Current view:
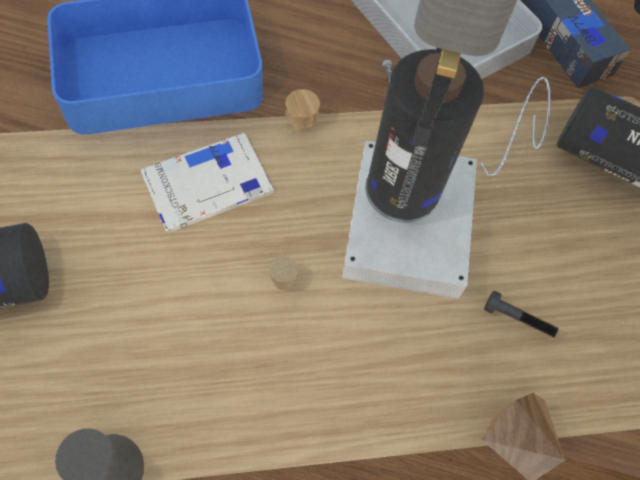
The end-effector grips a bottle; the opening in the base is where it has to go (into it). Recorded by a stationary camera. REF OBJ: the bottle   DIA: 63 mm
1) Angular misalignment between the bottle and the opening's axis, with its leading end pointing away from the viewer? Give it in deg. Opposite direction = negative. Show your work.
If it were straight, the bottle would be seen about 32° from end-on
It's seen about 32° from end-on
Its tail end leans 32 - 32 = 0°
So: 0
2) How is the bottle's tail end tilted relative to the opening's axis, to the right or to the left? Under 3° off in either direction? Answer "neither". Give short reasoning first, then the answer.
Leading end at (403, 188)
50 mm back along its center line: (414, 155)
If it were straight, that would be at (414, 155)
The difference has a component of 0.0 px to the right
At about 1.29 px/mm, that's 0.0 / 1.29 = 0.0 mm
Its tail end leans asin(0.0 / 50) = 0° that way
So: neither
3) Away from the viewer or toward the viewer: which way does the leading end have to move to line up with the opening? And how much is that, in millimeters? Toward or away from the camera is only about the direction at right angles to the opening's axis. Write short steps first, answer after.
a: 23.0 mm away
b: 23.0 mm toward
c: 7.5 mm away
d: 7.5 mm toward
Leading end at (403, 188), opening at (402, 189)
Gap along the axis ≈ 14.7 mm
Pushed straight in, it lands at (400, 196)
Its miss has a component of 7.4 px toward the viewer
Scale that way ≈ 0.99 px/mm
Offset = 7.4 / 0.99 = 7.5 mm
So: c
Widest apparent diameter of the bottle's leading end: 70 px
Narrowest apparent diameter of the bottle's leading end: 59 px
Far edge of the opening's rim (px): (412, 159)
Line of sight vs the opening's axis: 32°
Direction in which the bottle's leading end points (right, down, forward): [-0.05, 0.43, 0.90]
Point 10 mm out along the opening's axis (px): (404, 183)
